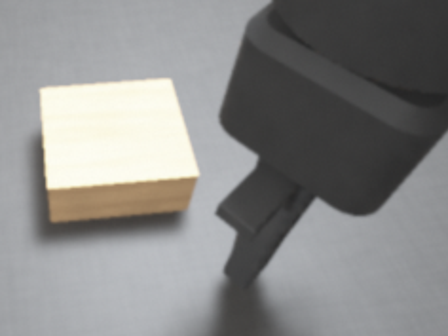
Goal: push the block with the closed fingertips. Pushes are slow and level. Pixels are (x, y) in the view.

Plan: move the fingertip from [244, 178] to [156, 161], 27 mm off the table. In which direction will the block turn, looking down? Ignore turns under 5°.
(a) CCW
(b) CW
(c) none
b
